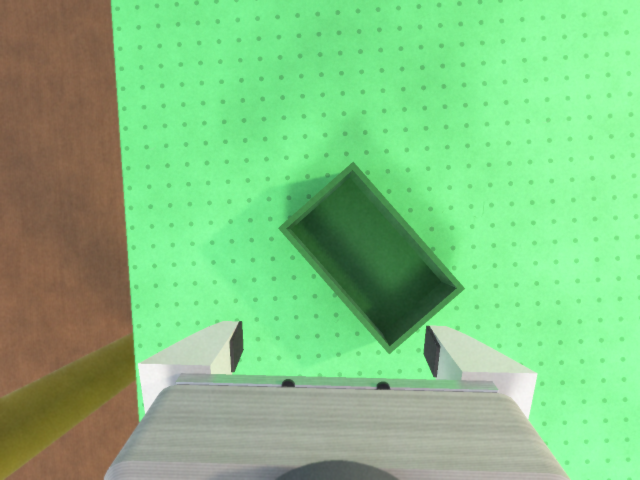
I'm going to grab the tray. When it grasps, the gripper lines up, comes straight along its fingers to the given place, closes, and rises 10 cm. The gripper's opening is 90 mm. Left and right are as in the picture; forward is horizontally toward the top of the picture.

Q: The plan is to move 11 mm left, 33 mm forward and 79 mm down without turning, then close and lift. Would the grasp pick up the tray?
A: Yes.
